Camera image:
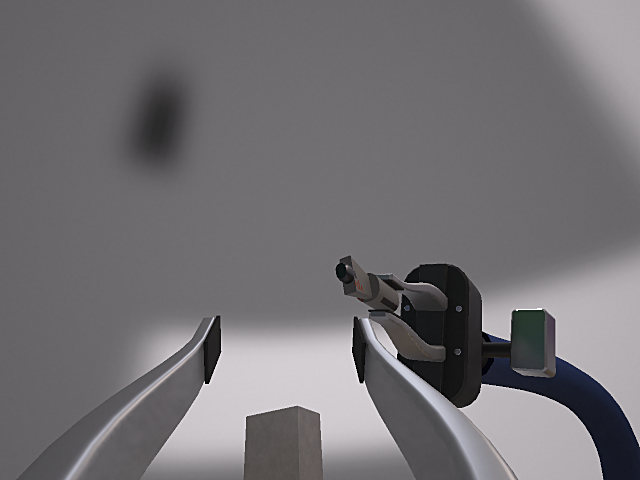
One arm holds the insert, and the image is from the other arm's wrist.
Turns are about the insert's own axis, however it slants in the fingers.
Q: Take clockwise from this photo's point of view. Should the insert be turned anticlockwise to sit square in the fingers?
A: no
